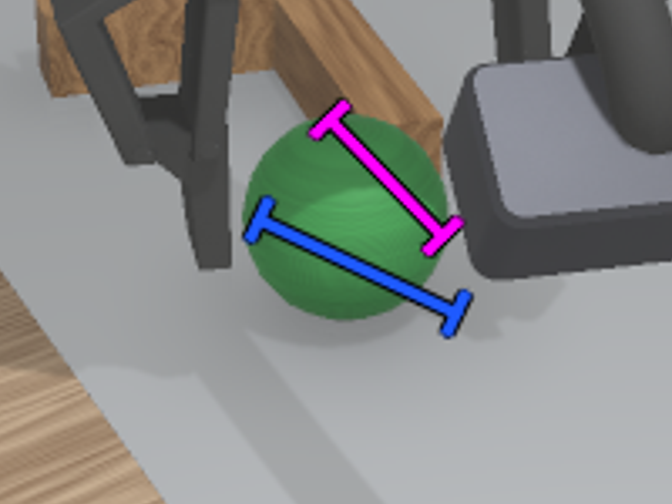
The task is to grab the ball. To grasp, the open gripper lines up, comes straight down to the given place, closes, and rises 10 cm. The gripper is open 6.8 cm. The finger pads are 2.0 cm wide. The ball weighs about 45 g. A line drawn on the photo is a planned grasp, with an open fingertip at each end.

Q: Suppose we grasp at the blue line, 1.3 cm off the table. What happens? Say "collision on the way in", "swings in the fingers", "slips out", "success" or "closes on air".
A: success
